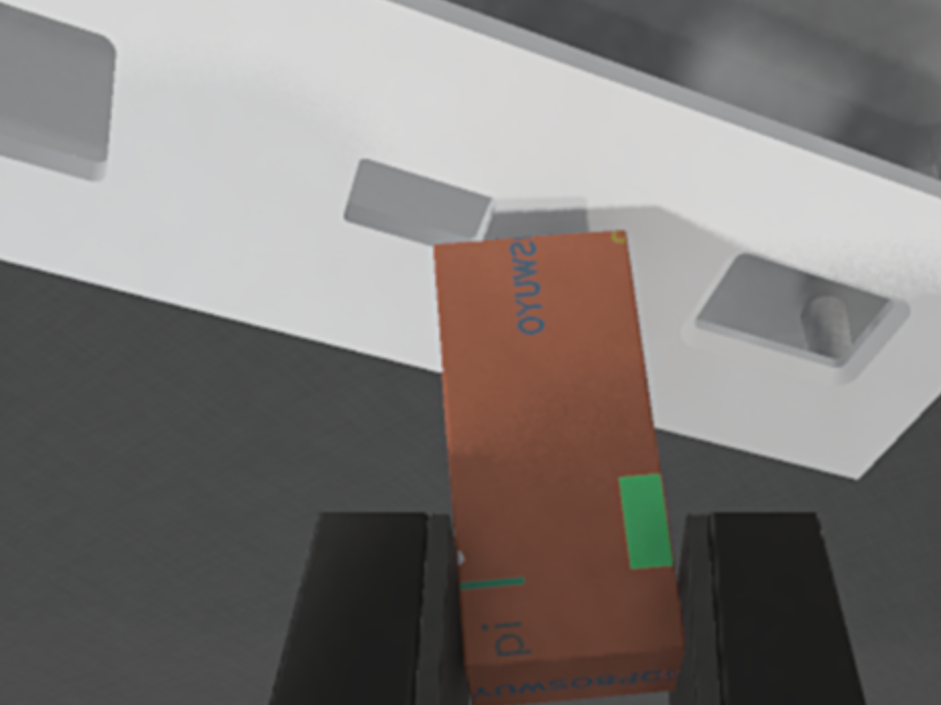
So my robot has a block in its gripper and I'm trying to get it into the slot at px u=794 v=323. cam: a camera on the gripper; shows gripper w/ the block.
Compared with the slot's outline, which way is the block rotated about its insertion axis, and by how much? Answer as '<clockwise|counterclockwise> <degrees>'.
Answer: counterclockwise 22
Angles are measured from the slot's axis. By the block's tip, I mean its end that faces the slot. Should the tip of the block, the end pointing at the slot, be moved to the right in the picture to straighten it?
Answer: Yes
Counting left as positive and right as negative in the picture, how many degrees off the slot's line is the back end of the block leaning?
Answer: -4°
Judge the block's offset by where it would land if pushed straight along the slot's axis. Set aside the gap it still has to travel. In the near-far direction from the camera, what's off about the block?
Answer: It's too near the camera.
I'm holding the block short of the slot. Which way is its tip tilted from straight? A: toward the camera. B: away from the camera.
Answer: A
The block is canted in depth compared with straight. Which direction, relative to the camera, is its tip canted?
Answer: Toward the camera
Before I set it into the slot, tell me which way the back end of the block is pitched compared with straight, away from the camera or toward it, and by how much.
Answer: Away from the camera by 8°
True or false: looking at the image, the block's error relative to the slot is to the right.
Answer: False
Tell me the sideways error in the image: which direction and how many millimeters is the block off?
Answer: Left, 23 mm
